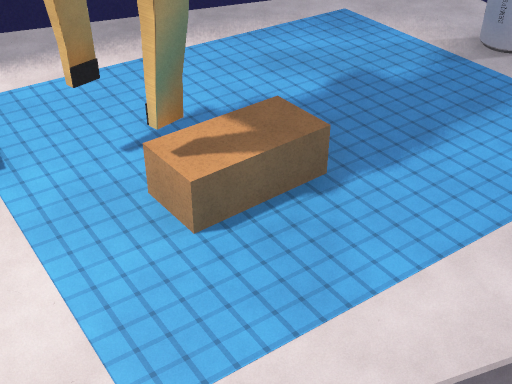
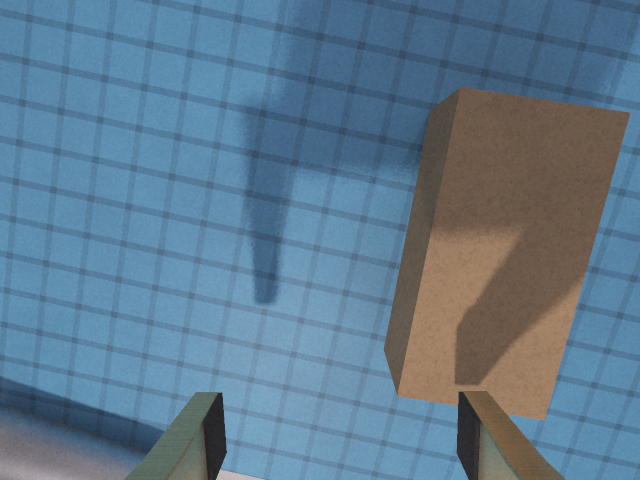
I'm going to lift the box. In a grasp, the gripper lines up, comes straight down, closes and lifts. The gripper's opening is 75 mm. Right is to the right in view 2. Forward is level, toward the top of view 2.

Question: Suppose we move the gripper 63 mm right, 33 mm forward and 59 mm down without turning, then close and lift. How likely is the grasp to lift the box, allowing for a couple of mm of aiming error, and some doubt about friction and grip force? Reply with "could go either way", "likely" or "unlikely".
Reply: could go either way

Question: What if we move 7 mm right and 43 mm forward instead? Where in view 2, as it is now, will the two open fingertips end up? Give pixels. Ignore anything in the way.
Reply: (240, 295) and (487, 291)

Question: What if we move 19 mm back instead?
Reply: (228, 474) and (455, 476)

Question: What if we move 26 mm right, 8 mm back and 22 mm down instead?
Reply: (309, 404) and (506, 404)

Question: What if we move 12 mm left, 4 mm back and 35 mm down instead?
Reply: (221, 377) and (399, 376)

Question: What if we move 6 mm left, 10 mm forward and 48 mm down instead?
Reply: (242, 334) and (409, 332)

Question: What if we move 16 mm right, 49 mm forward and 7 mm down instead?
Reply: (273, 272) and (511, 267)
